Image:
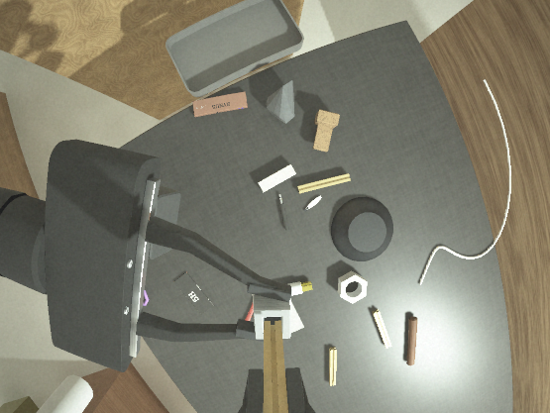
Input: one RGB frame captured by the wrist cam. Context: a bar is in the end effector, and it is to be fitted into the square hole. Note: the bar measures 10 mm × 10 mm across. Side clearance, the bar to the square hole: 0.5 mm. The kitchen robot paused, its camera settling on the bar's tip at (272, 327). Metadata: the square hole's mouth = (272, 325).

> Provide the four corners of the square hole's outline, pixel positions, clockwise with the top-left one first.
(263, 317), (281, 317), (281, 332), (263, 332)
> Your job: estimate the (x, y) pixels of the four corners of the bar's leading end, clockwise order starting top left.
(263, 321), (281, 320), (281, 334), (264, 334)
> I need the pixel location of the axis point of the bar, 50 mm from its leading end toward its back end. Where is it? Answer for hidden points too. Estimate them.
(274, 389)
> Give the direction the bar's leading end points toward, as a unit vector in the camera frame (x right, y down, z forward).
[-0.03, -0.31, 0.95]
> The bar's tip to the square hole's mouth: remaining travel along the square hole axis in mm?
8.3 mm
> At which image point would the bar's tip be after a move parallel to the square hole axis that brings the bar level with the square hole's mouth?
(272, 320)
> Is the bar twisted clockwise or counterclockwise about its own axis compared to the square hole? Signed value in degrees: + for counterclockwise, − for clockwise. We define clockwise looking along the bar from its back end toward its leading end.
0
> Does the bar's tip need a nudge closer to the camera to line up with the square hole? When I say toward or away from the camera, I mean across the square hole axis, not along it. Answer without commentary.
no
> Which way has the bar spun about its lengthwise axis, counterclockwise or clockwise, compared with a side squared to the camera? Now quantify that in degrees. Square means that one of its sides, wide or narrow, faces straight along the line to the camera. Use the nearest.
0°
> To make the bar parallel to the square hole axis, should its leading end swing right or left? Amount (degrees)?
0°
